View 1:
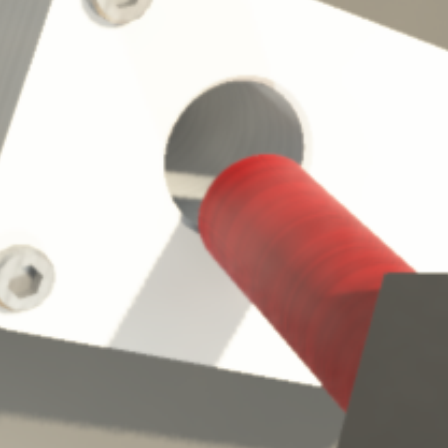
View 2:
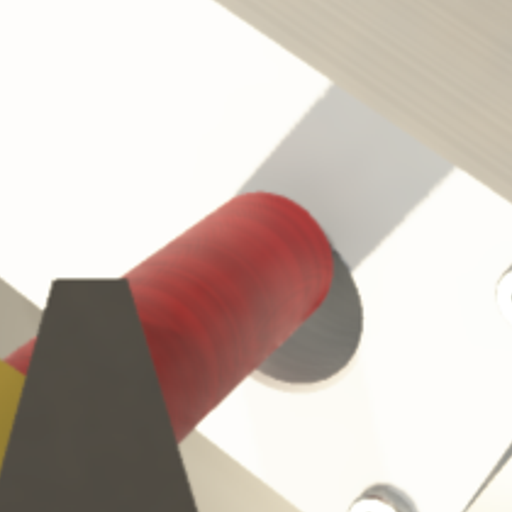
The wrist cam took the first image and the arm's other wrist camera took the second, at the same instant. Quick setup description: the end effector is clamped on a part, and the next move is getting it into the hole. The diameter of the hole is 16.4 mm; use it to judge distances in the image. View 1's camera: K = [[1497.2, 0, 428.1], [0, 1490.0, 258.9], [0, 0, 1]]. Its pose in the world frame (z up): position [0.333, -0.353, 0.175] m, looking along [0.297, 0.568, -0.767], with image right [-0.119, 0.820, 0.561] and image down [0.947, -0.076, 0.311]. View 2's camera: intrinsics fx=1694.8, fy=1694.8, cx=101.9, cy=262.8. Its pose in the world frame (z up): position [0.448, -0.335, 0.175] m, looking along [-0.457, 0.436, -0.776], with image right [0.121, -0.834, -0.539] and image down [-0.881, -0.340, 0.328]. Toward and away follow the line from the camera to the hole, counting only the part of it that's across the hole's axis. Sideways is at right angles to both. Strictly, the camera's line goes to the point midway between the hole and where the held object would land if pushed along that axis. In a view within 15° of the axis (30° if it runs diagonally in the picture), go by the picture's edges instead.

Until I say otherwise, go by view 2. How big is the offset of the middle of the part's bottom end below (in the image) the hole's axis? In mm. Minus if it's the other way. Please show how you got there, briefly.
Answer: Tip at (270, 255), hole at (281, 307)
Gap along the axis ≈ 0.9 mm
Pushed straight in, it lands at (274, 252)
Its miss has a component of 48.6 px up in the image
Scale that way ≈ 10.55 px/mm
Offset = 48.6 / 10.55 = 4.6 mm
So: -4.6
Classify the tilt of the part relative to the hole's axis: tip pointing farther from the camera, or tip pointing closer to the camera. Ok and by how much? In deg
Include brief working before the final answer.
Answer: If it were straight, the part would be seen about 34° from end-on
It's seen about 26° from end-on
Its tail end leans 34 - 26 = 8° closer to the camera, so its tip points farther from the camera
So: Farther, 8°
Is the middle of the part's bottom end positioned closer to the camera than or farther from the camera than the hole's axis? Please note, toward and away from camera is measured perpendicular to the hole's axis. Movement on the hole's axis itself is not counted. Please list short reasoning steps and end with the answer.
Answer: View 2: tip at (270, 255), hole at (281, 307)
View 1: tip at (253, 208), hole at (239, 158)
Let g be the gap along the axis, d the offset away from view 2's camera, and s the offset downward in view 2
s ≈ -4.6 mm
In view 2 it looks -2.1 mm out along the axis: 0.57 g + 0.82 d + 0.02 s = -2.1
In view 1 it looks 3.8 mm across the axis (down is positive): -0.99 d - 0.16 s = 3.8
Solving: g = 0.9 mm, d = -3.1 mm
So: Closer
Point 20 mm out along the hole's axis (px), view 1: (338, 213)
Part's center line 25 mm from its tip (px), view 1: (351, 308)
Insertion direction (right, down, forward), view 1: [-0.56, -0.31, 0.77]
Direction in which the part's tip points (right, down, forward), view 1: [-0.45, -0.40, 0.80]
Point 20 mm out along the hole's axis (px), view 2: (176, 388)
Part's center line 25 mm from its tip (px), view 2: (165, 343)
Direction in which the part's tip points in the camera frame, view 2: [0.43, -0.29, 0.86]
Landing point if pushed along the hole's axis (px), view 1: (249, 206)
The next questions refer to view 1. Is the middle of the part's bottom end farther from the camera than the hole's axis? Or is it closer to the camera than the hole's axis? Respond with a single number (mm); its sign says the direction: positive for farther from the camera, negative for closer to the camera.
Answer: +4.1
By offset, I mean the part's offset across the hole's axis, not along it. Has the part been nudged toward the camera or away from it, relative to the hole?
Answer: Away from it
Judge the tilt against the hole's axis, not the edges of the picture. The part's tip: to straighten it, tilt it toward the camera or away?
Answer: Toward, by 3°.
